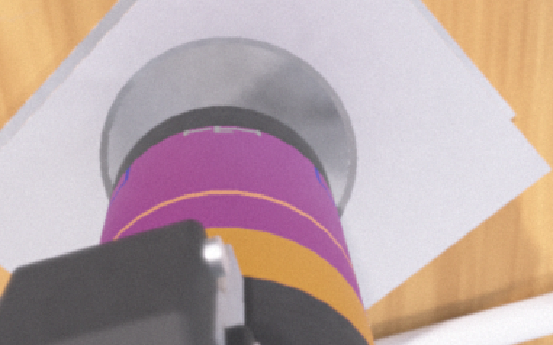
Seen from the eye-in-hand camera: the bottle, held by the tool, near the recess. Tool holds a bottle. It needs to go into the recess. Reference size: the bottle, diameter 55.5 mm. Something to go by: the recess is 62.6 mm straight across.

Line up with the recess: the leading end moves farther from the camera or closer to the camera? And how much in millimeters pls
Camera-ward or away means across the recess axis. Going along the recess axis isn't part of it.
6.6 mm closer
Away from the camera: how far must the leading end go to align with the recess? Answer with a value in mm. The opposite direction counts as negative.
-6.6
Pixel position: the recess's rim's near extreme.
(235, 45)
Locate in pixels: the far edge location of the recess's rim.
(221, 270)
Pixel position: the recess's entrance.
(228, 166)
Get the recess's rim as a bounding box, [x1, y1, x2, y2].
[107, 46, 349, 270]
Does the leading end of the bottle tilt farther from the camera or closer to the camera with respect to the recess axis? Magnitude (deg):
2.5 degrees farther
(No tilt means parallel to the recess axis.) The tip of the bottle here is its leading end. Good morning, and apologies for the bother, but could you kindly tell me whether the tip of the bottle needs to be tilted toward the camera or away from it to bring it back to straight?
Toward
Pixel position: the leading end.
(221, 211)
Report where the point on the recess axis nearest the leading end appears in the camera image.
(226, 187)
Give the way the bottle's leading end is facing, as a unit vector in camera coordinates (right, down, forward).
[-0.02, -0.54, 0.84]
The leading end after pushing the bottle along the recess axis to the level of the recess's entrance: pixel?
(223, 190)
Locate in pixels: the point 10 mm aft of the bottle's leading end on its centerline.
(222, 228)
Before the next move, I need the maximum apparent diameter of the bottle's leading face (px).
204
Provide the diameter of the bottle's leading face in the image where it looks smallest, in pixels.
187
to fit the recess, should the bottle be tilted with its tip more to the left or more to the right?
right
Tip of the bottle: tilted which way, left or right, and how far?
2.0° to the left
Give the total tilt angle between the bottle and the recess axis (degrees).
3.2
